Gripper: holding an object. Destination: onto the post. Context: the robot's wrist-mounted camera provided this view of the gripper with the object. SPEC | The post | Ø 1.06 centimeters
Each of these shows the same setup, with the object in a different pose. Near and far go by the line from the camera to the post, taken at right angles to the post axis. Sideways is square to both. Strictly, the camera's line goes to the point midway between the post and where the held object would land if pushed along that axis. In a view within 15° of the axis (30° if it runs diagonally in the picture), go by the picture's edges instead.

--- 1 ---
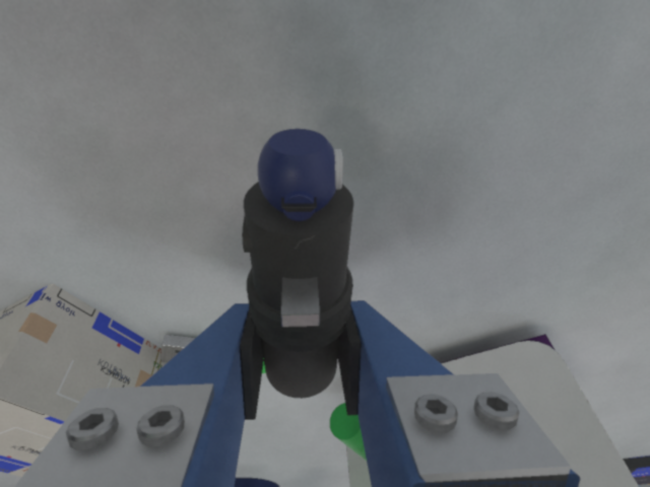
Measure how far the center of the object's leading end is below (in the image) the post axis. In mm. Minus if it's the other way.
-3.1
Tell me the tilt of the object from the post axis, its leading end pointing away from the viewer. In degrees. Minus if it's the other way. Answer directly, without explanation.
+18
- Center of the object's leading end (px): [301, 364]
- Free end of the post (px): [345, 420]
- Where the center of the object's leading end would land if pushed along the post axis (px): [344, 405]
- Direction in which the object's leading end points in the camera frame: [-0.04, 0.74, 0.67]

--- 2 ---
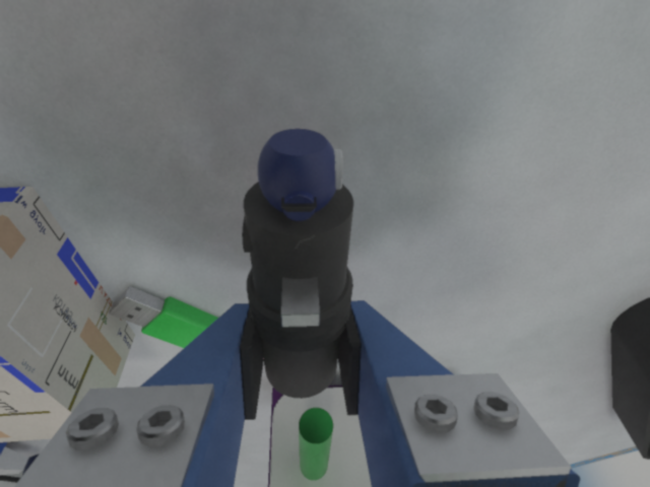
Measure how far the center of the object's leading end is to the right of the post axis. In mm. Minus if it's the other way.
-4.4
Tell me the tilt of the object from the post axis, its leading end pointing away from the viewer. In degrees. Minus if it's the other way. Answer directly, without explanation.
-2
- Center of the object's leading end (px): [301, 364]
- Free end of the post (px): [316, 425]
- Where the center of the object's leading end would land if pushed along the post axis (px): [301, 408]
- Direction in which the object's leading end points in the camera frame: [-0.04, 0.74, 0.67]
